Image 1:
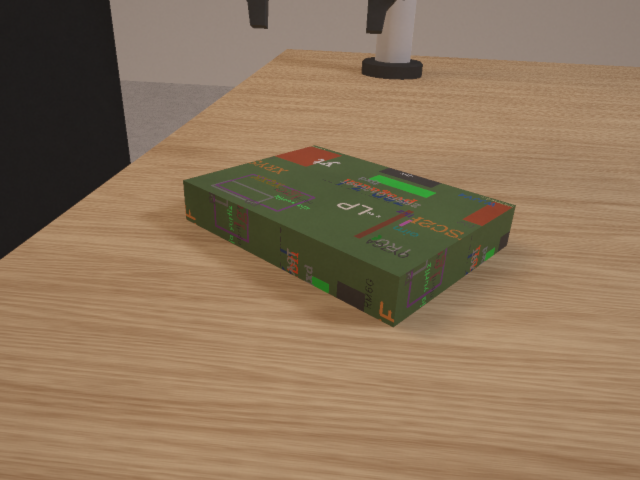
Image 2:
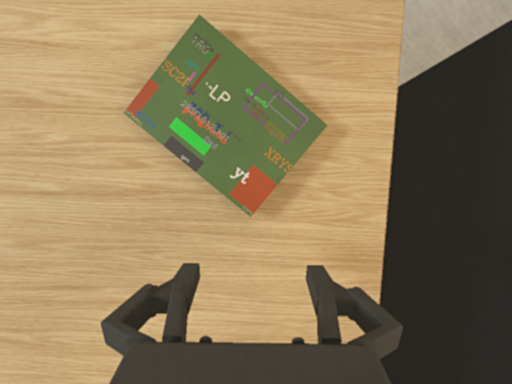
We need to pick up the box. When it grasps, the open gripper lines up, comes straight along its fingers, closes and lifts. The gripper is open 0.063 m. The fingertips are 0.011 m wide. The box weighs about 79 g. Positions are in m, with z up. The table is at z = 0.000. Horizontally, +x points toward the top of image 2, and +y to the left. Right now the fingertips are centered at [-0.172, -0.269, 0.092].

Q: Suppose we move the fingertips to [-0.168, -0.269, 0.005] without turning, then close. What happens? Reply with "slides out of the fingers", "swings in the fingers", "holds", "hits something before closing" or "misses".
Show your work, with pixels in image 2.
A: Open fingertips: [220, 230] and [287, 231]
Their height above the table: 0.005 m
Way in: clear.
Between the pads: nothing. They close 0.012 m to the side of it.
Answer: misses

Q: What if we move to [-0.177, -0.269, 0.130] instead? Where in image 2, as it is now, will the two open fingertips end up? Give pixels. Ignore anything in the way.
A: [181, 315] and [323, 317]

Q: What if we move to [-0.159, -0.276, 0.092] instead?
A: [210, 249] and [317, 251]

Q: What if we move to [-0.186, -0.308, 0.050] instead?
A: [263, 267] and [345, 268]

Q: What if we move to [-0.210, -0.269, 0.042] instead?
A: [214, 292] and [292, 293]

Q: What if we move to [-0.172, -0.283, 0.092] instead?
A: [223, 270] and [329, 272]

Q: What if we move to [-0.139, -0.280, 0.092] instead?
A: [217, 216] and [325, 217]

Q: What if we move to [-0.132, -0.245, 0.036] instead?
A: [184, 194] and [262, 195]

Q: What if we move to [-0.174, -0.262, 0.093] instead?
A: [188, 275] and [295, 277]
